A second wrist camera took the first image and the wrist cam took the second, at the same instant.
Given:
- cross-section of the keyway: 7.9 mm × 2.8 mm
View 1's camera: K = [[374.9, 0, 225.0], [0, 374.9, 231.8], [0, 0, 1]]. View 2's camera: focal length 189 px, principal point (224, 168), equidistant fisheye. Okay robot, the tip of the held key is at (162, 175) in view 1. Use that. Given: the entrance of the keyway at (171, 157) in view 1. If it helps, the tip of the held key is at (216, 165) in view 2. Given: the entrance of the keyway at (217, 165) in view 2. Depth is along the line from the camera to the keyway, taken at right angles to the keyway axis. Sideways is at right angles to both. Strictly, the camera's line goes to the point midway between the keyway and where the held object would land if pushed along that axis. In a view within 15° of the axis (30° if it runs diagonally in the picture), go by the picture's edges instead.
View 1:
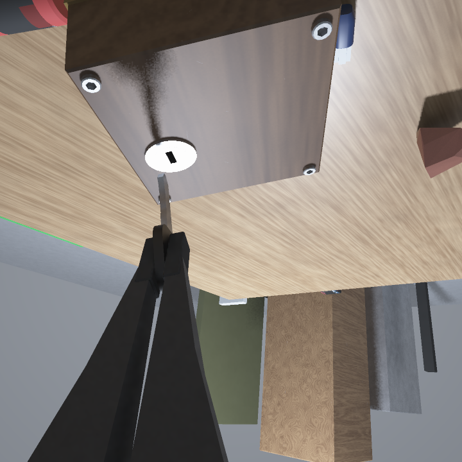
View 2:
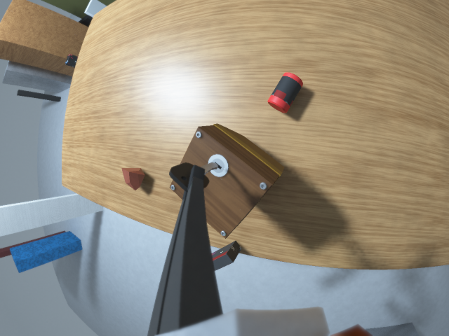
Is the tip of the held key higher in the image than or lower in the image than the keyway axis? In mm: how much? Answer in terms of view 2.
higher, 1.1 mm
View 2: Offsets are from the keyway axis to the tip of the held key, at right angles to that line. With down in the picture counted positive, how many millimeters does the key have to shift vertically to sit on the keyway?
1.1 mm
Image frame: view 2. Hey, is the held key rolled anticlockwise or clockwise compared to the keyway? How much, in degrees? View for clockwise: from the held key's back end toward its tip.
0°
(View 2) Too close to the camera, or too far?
Too close.
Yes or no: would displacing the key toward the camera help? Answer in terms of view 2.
No
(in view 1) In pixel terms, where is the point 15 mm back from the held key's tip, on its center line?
(164, 208)
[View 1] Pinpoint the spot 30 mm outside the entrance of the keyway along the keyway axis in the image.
(177, 223)
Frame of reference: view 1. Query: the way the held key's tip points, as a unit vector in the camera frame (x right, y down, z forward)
[-0.14, -0.90, 0.42]
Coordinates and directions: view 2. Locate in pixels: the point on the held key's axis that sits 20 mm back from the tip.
(203, 170)
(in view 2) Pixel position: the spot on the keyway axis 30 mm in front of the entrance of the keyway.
(199, 174)
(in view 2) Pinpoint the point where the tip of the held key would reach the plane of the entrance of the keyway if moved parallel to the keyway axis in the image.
(220, 163)
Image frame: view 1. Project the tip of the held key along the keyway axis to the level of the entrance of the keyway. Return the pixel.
(160, 158)
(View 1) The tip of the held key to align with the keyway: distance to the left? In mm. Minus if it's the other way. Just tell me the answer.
-4.2
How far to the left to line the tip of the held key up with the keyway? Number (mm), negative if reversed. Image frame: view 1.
-4.2
